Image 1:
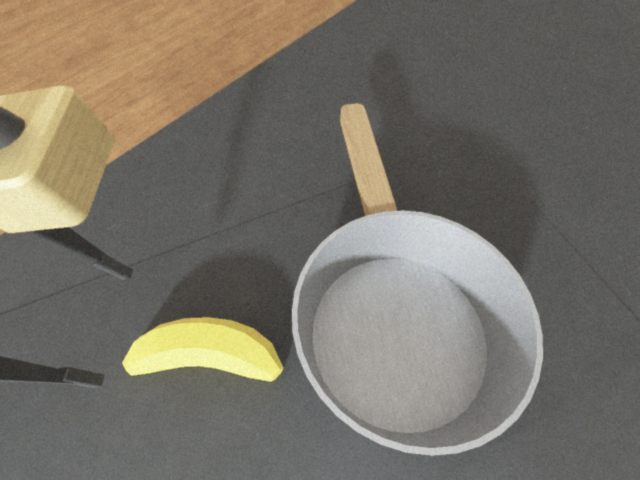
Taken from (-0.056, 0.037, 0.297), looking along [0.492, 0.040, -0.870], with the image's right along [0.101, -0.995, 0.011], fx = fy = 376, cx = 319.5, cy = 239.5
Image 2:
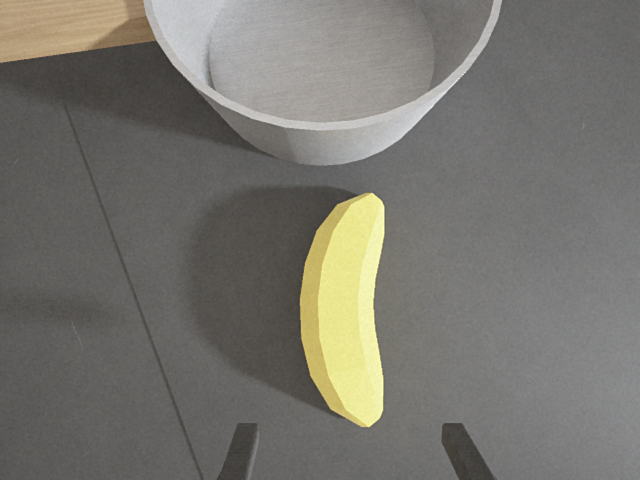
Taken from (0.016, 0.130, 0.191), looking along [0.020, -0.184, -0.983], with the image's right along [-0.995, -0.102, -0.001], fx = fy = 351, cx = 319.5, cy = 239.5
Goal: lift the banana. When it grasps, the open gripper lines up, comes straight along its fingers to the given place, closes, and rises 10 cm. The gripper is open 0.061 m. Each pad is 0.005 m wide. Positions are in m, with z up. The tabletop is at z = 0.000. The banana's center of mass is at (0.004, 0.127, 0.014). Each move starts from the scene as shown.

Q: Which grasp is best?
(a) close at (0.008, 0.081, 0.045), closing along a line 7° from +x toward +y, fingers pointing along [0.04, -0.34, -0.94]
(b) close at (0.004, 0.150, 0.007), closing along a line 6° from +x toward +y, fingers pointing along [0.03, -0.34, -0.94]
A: (b)

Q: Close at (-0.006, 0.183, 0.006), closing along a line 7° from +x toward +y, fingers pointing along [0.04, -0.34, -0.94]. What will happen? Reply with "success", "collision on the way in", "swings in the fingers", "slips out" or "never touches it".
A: slips out

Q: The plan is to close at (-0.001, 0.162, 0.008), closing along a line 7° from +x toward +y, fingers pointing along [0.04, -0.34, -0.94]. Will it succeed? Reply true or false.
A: true
